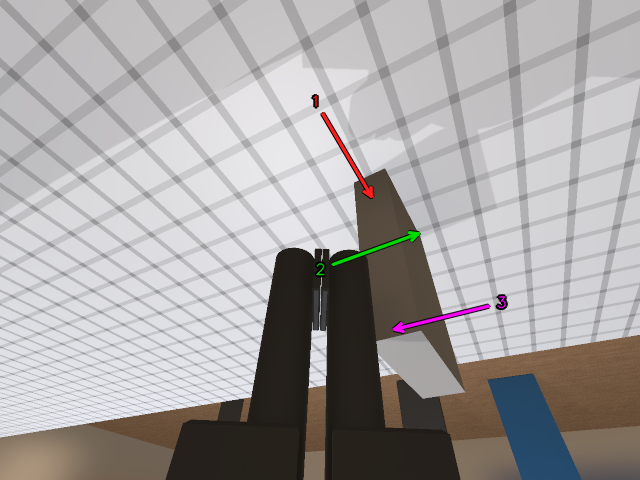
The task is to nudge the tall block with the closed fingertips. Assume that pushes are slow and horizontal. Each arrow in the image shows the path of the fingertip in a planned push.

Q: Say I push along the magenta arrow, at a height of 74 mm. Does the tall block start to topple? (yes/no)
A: yes
